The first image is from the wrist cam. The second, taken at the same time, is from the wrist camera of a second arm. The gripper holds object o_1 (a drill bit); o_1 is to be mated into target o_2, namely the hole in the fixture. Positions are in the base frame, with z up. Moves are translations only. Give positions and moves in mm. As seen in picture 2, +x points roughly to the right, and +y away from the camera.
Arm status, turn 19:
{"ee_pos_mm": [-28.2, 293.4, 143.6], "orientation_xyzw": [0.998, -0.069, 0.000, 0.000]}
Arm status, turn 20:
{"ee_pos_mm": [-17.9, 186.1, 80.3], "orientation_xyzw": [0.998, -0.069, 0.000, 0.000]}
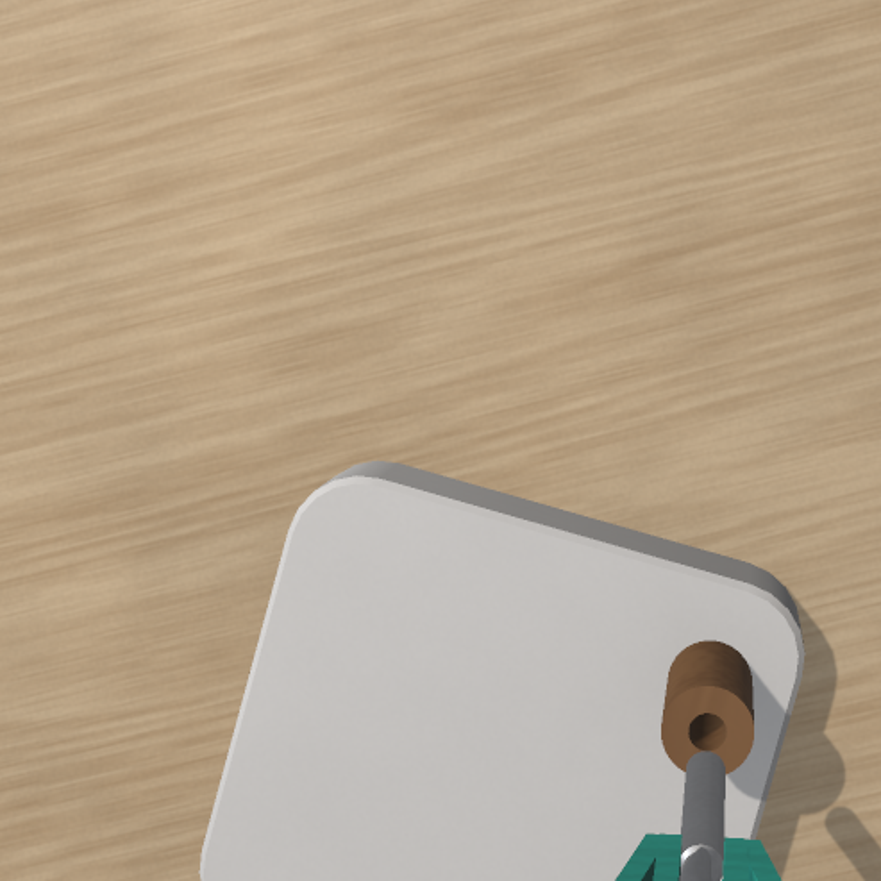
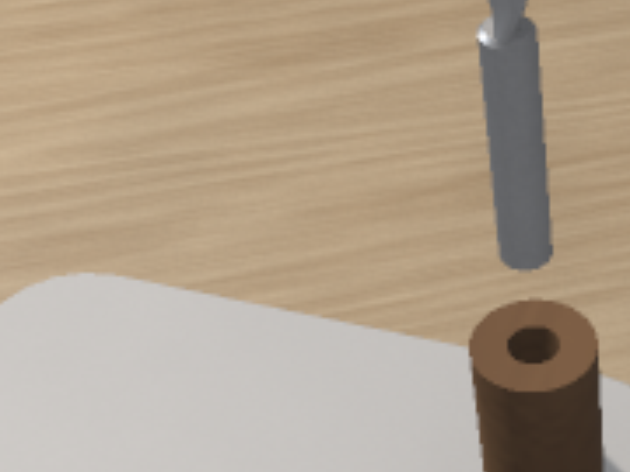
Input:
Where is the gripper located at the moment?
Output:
[-17.9, 186.1, 80.3]
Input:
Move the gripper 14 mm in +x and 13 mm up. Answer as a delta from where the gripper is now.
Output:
[14.0, 0.0, 13.0]
